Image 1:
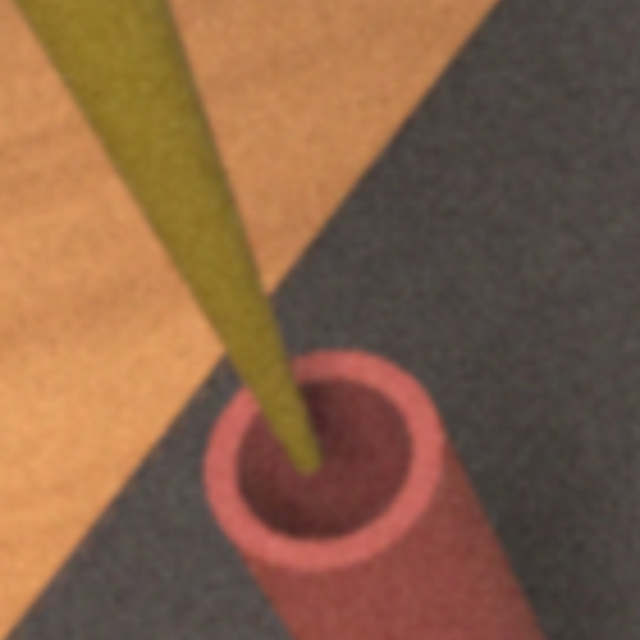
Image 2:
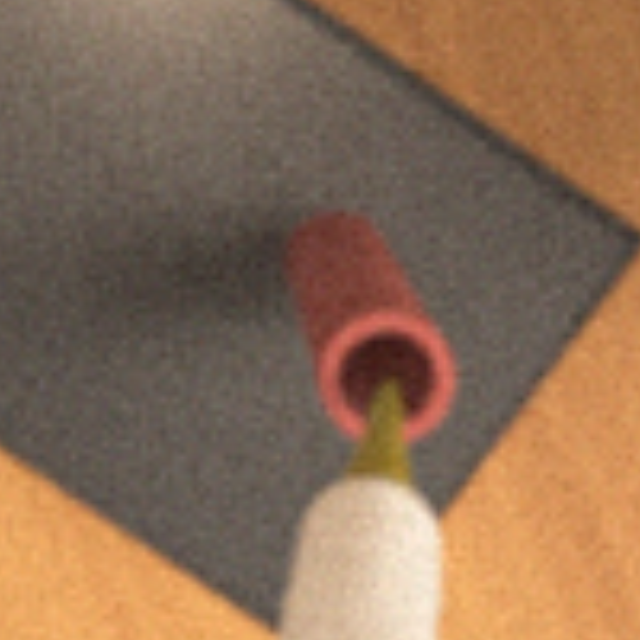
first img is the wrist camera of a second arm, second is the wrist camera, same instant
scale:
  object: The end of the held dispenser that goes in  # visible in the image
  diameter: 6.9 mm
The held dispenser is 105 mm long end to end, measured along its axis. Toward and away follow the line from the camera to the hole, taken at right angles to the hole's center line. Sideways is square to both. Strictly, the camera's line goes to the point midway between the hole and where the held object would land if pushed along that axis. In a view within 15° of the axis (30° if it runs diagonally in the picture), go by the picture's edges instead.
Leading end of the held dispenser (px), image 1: (308, 461)
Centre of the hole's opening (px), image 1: (323, 459)
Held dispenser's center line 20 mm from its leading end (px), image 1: (195, 217)
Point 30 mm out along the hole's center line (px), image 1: (151, 149)
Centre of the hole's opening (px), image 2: (386, 379)
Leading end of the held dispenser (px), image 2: (388, 387)
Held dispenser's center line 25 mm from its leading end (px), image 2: (379, 468)
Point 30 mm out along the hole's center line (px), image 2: (426, 471)
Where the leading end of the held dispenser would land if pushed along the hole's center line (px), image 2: (388, 387)
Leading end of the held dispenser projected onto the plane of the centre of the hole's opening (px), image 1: (309, 463)
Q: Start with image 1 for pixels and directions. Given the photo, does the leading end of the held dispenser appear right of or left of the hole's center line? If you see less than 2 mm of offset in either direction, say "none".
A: none
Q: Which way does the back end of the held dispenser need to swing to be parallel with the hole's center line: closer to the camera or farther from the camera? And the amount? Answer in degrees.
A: 7.1° closer
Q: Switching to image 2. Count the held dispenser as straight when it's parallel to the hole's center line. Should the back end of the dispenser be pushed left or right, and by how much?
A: Right, 7.5°
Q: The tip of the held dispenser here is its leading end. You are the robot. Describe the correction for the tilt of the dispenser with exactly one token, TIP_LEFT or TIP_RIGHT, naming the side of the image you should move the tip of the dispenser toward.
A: TIP_LEFT
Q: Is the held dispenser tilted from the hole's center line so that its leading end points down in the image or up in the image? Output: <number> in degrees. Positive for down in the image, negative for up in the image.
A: -1.0
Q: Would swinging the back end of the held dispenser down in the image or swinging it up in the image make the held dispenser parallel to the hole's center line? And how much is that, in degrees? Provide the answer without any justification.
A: 1.0° up
